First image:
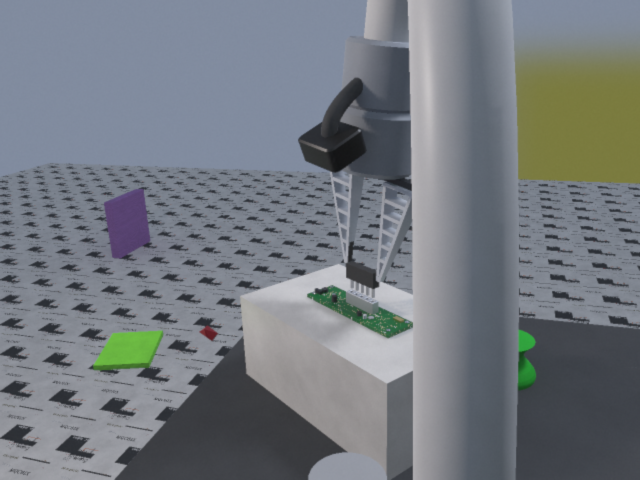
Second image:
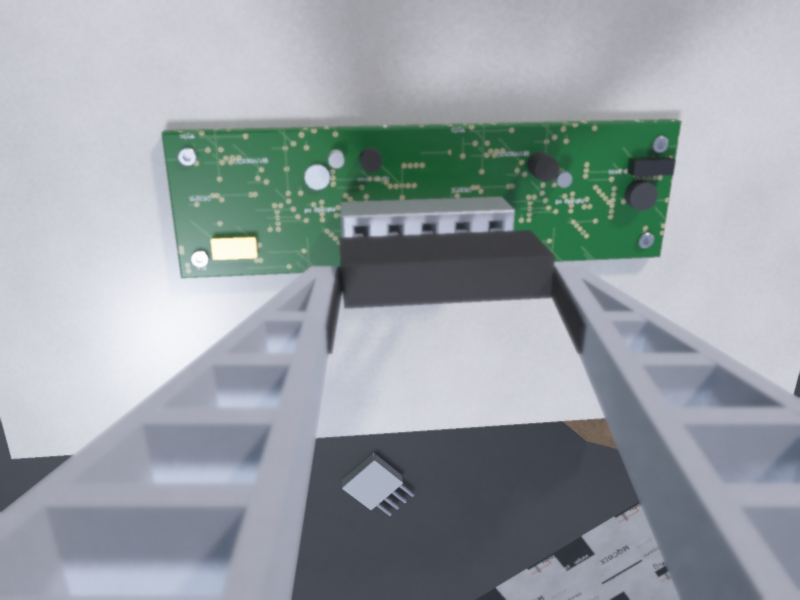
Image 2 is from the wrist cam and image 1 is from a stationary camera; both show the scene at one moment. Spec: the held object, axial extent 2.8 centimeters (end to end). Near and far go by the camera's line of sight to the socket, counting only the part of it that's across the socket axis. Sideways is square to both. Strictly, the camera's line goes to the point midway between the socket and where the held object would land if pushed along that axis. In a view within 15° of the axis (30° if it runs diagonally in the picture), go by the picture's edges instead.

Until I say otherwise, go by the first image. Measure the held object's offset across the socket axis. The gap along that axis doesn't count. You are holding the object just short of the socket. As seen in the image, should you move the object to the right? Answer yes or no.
No
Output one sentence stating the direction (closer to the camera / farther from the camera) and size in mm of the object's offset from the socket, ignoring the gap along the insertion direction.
The object is 1.0 mm closer to the camera.
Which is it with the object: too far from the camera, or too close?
Too close to the camera, 1.0 mm.
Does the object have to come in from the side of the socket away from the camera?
No
